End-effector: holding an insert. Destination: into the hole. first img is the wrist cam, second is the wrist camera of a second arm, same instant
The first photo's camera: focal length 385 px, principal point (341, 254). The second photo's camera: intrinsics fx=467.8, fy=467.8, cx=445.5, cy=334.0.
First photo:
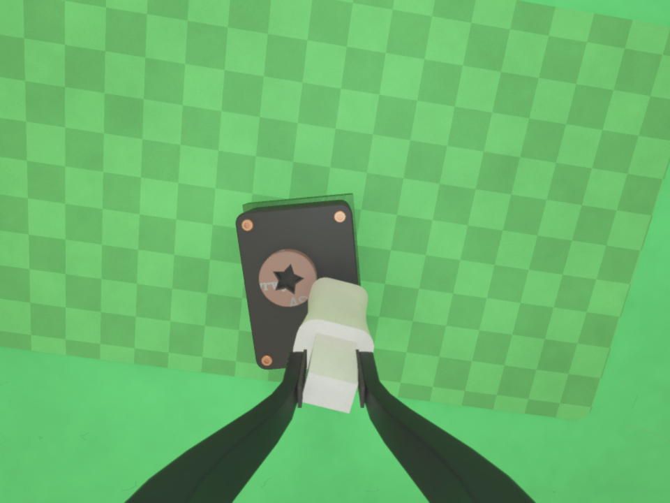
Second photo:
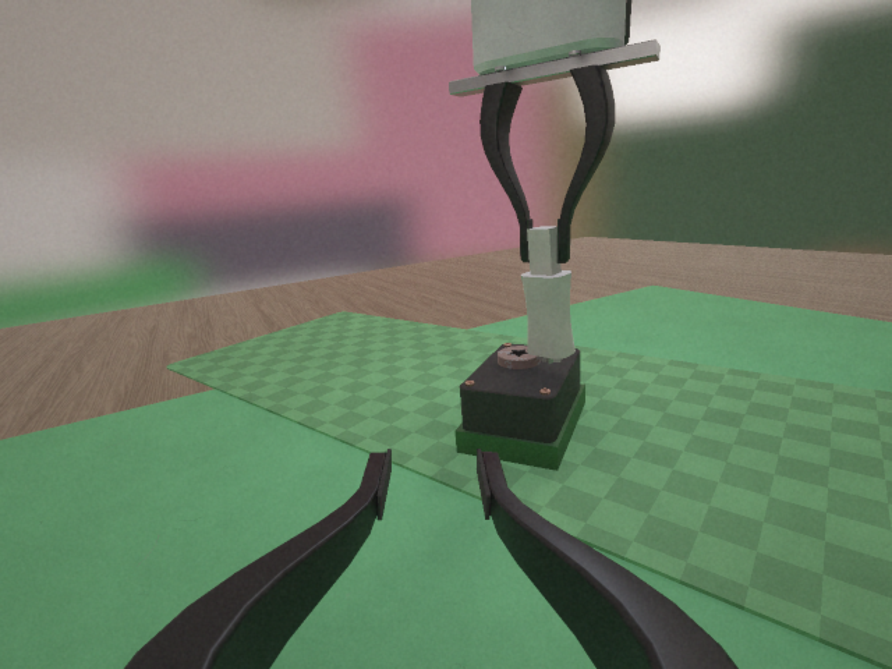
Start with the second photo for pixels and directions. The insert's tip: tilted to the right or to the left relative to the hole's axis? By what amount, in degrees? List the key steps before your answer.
Tip at (551, 360)
50 mm back along its center line: (545, 269)
If it were straight, that would be at (550, 269)
The difference has a component of 4.6 px to the left
At about 2.0 px/mm, that's 4.6 / 2.0 = 2.3 mm
Its tail end leans asin(2.3 / 50) = 3° that way, so its tip points to the right
So: 3 degrees right

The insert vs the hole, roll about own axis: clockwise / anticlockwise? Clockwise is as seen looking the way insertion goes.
Clockwise

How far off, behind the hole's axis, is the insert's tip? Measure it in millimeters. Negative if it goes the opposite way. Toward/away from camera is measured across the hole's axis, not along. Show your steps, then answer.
The second photo: tip at (551, 360), hole at (518, 352)
The first photo: tip at (338, 296), hole at (287, 279)
Let g be the gap along the axis, d the offset away from the second photo's camera, and s the offset to the right in the second photo
s ≈ 17.9 mm
In the second photo it looks -4.8 mm out along the axis: 0.94 g + 0.34 d - 0.01 s = -4.8
In the first photo it looks -2.5 mm out along the axis: 0.3 g - 0.66 d - 0.69 s = -2.5
Solving: g = 0.4 mm, d = -14.7 mm
So: -14.7

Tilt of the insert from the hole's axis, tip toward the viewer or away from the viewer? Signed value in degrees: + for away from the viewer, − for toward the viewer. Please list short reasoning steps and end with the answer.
If it were straight, the insert would be seen about 69° from end-on
It's seen about 68° from end-on
Its tail end leans 69 - 68 = 1° toward the viewer, so its tip points away from the viewer
So: 1
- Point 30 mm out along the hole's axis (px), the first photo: (276, 302)
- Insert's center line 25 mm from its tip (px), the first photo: (336, 319)
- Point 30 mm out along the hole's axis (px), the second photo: (516, 302)
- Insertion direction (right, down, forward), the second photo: [0.08, 0.95, 0.29]
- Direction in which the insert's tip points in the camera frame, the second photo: [0.13, 0.94, 0.30]
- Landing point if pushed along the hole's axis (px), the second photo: (551, 361)
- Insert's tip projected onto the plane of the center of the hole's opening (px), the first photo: (338, 296)
